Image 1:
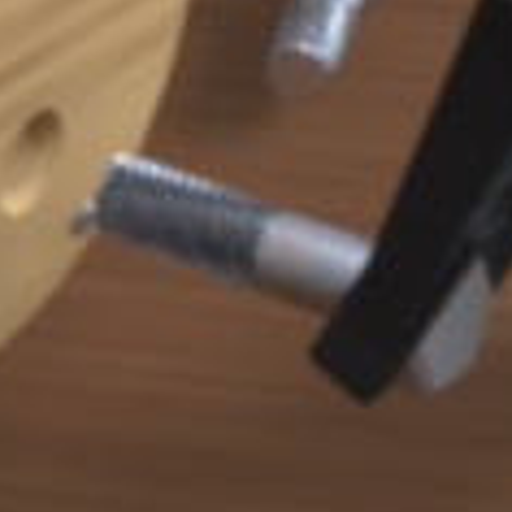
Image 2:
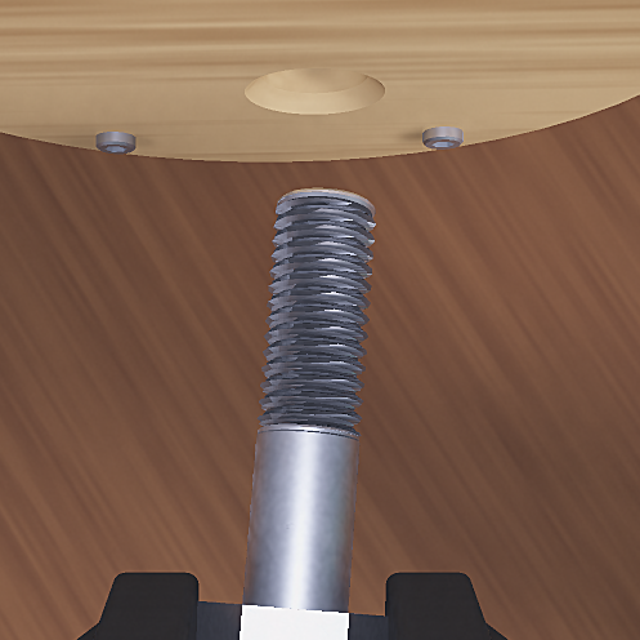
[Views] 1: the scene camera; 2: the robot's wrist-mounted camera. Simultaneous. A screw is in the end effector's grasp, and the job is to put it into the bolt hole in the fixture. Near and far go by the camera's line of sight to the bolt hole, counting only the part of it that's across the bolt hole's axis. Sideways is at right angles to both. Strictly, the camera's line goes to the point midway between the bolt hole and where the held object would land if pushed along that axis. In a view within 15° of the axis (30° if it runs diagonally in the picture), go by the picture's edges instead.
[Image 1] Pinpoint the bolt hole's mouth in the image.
(31, 161)
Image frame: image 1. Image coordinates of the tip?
(114, 193)
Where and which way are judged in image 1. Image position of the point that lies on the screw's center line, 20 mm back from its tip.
(256, 246)
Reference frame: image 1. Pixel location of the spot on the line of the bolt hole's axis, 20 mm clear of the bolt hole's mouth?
(173, 227)
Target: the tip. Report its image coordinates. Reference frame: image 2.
(326, 205)
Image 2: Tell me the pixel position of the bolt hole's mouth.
(314, 92)
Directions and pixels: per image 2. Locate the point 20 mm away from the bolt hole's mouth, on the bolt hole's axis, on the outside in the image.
(315, 295)
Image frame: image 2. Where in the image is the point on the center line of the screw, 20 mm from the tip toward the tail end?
(310, 407)
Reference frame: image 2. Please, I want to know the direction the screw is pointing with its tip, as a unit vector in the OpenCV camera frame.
[0.08, -0.98, 0.18]
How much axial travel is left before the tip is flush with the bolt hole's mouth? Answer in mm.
11.2 mm
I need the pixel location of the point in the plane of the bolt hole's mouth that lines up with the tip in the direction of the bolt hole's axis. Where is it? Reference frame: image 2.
(326, 91)
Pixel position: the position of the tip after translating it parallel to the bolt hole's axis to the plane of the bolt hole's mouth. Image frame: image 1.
(36, 157)
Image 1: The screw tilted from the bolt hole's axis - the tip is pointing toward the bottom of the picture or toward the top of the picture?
Down
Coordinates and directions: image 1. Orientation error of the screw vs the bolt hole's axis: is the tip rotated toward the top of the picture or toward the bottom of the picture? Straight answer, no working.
Down
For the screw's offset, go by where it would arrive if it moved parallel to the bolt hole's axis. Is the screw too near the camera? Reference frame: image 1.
No
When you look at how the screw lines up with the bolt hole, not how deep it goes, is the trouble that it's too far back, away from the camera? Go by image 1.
Yes
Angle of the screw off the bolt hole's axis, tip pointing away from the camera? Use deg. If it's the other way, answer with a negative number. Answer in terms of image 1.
8
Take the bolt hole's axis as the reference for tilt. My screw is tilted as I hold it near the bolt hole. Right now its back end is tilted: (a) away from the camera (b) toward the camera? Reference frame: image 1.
b
